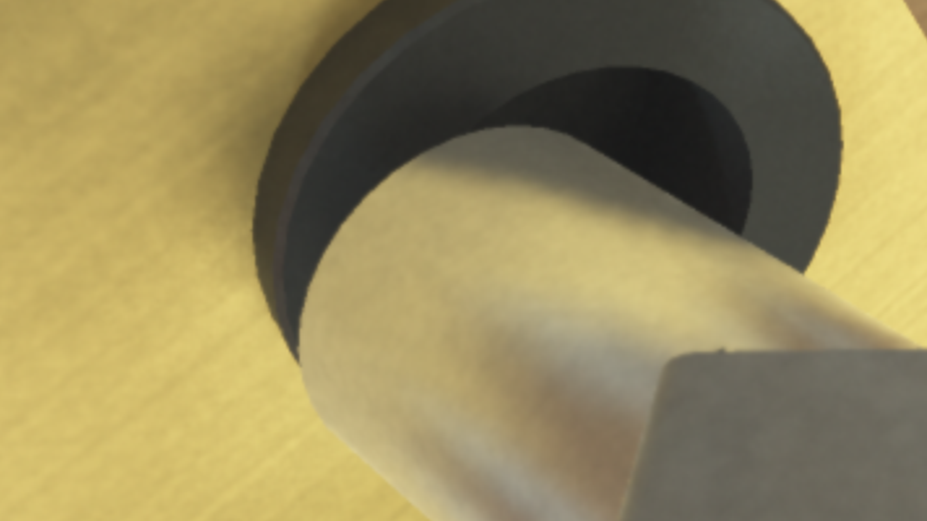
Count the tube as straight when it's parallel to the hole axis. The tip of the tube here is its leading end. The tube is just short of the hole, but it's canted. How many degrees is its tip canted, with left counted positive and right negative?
+13°
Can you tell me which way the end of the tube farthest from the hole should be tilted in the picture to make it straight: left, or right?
Left
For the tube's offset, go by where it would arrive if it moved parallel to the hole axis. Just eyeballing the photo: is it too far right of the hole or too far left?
It's too far left.
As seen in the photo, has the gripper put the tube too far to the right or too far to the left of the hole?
It has put it too far to the left.
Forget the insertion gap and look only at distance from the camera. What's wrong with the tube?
Too close to the camera.
